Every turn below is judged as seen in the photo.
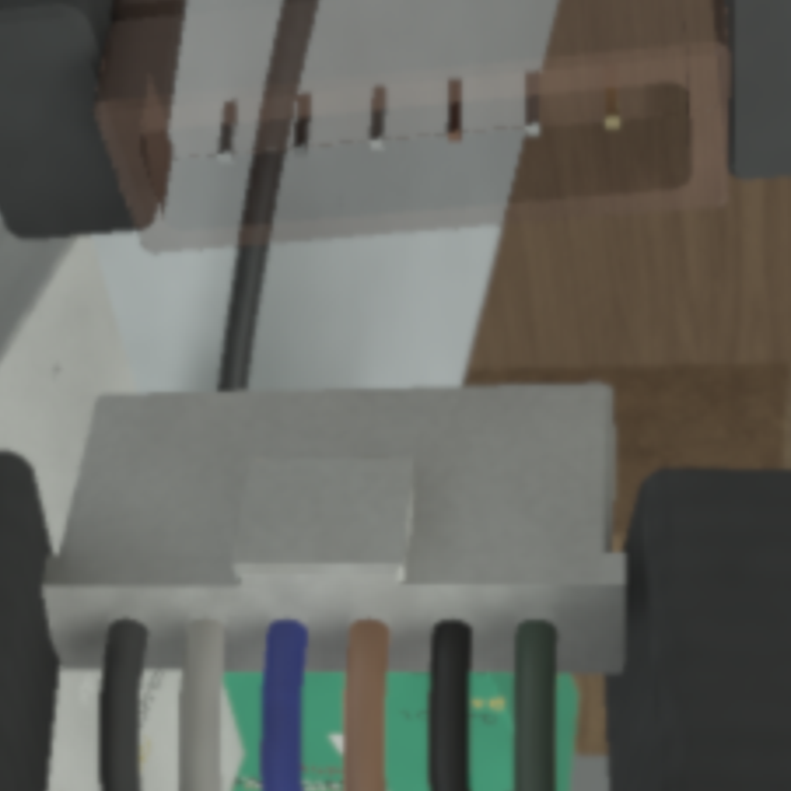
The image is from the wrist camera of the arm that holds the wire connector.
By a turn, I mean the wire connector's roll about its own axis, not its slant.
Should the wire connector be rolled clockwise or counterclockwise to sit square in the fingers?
clockwise
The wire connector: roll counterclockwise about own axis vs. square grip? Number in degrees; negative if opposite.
+8.3
